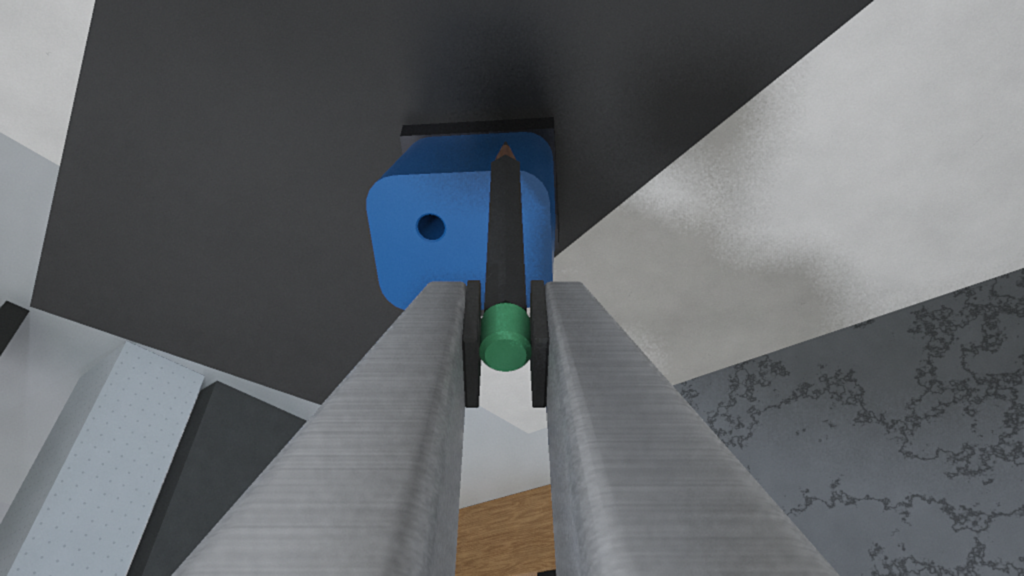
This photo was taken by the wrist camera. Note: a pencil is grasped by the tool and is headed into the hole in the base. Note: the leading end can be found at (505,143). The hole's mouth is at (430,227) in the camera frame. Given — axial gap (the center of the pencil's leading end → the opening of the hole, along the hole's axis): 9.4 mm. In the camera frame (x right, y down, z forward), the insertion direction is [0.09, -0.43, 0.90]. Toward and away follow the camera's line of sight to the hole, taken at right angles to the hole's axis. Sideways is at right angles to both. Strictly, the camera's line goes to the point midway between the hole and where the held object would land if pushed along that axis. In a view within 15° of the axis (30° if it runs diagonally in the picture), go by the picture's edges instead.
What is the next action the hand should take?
Swing the pencil's rear end 8° left and 5° closer to the camera, pivoting on its leading end. Move the pencil 9.6 mm left and 40.7 mm farther from the camera. Then guide it straight in.

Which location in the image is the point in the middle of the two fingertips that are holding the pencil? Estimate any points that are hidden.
(505,312)

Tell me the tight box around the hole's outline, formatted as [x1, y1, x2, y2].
[417, 214, 444, 240]

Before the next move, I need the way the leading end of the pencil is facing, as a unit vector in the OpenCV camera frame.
[0.00, -0.55, 0.84]

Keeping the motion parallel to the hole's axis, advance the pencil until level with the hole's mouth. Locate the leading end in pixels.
(508,136)

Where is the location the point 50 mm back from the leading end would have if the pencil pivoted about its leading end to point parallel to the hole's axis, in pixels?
(487,190)
